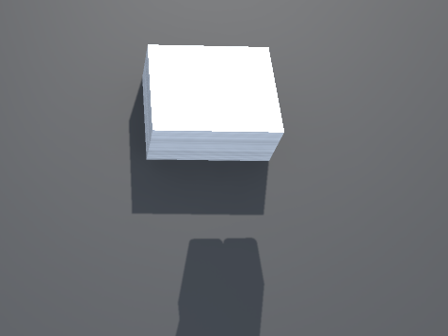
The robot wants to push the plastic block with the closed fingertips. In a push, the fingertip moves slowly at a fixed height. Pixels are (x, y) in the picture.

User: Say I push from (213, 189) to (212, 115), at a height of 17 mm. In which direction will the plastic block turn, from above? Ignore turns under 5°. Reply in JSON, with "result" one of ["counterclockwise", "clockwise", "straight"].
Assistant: {"result": "straight"}
